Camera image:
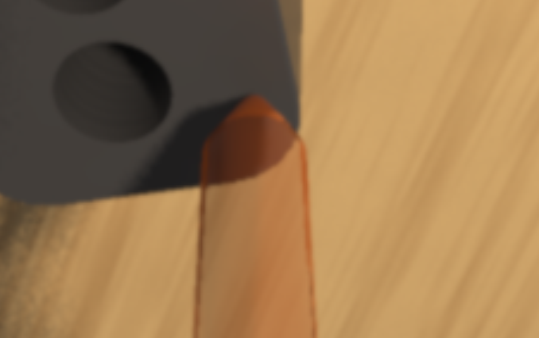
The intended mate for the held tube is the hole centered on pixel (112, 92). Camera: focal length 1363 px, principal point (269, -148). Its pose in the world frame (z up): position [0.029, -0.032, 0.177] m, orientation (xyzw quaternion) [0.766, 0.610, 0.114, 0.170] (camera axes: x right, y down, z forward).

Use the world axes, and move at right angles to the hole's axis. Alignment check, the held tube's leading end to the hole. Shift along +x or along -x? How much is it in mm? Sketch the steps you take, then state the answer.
Move right ≈ -14.9 mm, along [0.38, 0.92, 0.00]
Move farther from the camera ≈ 1.9 mm, along [0.92, -0.38, 0.00]
x: -14.9 × 0.38 + 1.9 × 0.92 = -3.9 mm
Answer: 3.9 mm -x
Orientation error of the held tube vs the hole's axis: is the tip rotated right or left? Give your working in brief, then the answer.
Tip at (254, 105)
30 mm back along its center line: (254, 307)
If it were straight, that would be at (239, 308)
The difference has a component of 14.7 px right
At about 11.9 px/mm, that's 14.7 / 11.9 = 1.2 mm
Its tail end leans asin(1.2 / 30) = 2° that way, so its tip points left
Answer: left
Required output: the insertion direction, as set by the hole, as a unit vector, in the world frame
[0.00, 0.00, -1.00]
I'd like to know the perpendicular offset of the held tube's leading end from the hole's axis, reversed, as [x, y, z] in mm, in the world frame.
[-3.9, -14.5, 0.0]
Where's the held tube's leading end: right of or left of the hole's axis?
right
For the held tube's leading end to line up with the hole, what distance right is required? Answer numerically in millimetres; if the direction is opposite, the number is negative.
-14.9
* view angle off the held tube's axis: 34 degrees
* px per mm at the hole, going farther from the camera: 8.0
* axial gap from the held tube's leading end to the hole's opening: 1.2 mm
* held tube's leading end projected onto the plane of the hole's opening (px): (255, 99)
